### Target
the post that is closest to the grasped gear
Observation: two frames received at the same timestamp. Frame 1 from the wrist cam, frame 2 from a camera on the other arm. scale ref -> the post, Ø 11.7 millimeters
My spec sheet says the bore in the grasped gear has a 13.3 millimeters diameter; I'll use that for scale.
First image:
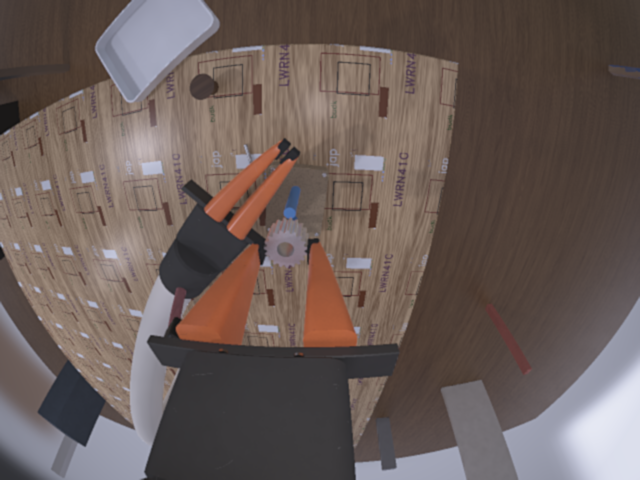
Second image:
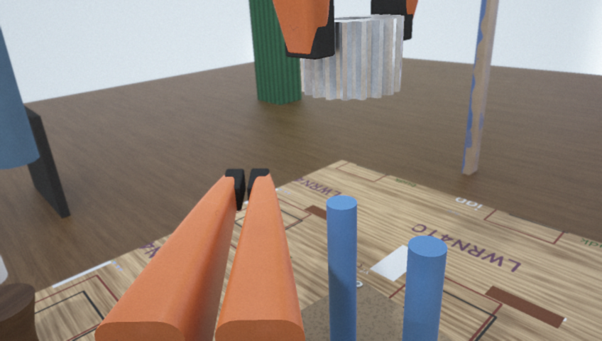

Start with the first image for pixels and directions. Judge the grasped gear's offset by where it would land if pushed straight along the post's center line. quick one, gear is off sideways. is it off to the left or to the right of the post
to the right
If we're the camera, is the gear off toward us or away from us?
away from us
